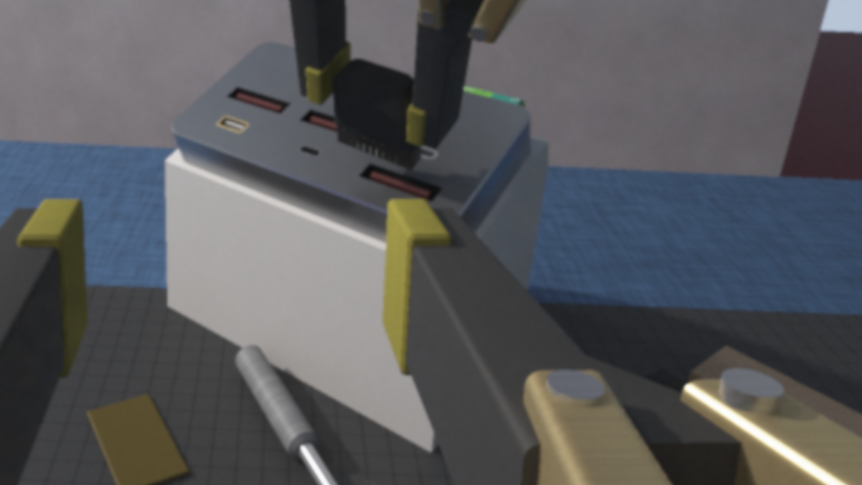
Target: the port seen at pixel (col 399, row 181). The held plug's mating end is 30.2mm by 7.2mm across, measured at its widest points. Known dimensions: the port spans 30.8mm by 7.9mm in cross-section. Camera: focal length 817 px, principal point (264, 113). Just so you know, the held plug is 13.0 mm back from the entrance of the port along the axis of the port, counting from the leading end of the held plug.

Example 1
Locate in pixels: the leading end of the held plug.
(378, 150)
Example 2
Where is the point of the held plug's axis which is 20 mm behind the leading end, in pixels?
(378, 107)
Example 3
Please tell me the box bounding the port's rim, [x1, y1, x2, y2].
[358, 163, 443, 202]
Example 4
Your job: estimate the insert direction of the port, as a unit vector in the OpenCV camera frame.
[0.21, 0.77, 0.60]
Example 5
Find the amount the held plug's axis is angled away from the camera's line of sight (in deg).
46.9°
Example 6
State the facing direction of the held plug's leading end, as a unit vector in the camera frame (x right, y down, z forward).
[0.10, 0.76, 0.64]
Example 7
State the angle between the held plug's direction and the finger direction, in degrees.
3.2°
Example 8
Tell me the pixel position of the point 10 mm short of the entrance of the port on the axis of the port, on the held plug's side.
(396, 161)
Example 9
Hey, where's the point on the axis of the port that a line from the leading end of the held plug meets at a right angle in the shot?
(395, 155)
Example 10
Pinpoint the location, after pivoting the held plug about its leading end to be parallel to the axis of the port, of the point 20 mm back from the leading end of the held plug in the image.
(371, 106)
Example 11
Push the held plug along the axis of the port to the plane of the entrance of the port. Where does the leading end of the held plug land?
(383, 176)
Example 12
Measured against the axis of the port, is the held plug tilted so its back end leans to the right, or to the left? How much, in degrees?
right, 6.8°
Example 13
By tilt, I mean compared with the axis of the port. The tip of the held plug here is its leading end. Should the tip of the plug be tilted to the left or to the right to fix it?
The tip should be tilted to the right.
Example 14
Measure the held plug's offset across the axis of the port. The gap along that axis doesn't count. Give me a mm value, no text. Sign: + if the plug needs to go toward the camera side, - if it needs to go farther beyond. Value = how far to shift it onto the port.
4.2
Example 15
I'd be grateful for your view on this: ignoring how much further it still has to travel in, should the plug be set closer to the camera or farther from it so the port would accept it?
closer
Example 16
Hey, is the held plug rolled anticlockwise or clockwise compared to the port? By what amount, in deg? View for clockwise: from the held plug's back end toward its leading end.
anticlockwise, 2.0°
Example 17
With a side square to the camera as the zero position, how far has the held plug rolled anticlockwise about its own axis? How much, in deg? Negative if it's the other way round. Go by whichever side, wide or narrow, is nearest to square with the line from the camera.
-30.1
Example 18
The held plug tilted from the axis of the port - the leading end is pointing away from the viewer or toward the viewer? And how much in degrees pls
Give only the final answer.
away, 2.2°
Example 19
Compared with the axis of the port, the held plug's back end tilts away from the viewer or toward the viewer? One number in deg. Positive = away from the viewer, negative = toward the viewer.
-2.2
